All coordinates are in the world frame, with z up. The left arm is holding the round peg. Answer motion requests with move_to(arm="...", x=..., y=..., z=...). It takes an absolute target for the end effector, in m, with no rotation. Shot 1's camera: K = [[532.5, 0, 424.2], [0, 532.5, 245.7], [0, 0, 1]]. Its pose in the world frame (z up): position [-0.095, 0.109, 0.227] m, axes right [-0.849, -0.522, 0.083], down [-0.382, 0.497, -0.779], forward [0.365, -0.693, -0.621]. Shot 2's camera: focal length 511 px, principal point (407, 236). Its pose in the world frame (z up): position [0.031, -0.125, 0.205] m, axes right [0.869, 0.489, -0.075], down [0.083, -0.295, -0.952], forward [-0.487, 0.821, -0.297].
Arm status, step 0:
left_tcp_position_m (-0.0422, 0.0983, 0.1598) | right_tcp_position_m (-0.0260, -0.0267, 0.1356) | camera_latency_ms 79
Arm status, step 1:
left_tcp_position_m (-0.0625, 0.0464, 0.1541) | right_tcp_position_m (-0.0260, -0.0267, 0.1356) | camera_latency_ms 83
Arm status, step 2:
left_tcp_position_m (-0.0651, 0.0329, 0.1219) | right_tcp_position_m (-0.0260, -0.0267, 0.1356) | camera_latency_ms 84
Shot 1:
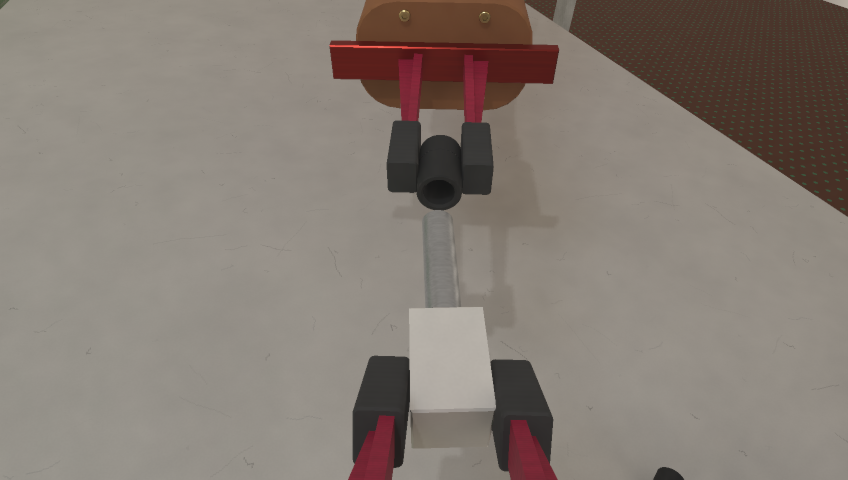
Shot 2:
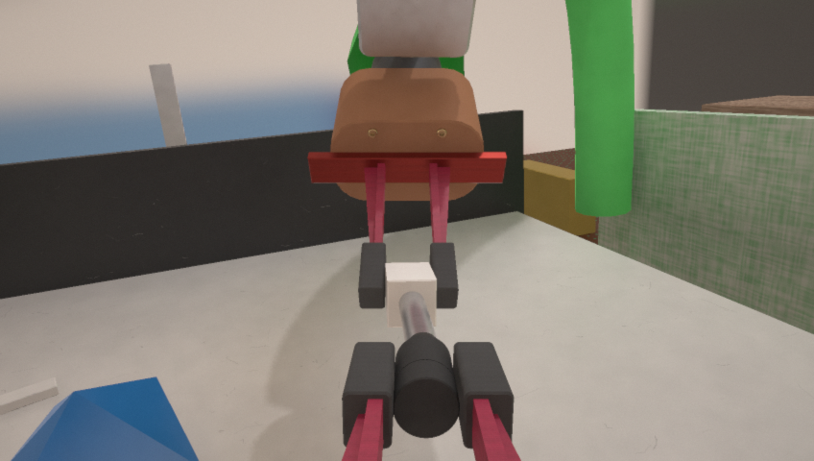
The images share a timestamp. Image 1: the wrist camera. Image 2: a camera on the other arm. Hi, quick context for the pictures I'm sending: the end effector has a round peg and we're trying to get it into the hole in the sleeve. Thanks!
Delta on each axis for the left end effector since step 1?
(-0.0026, -0.0135, -0.0322)
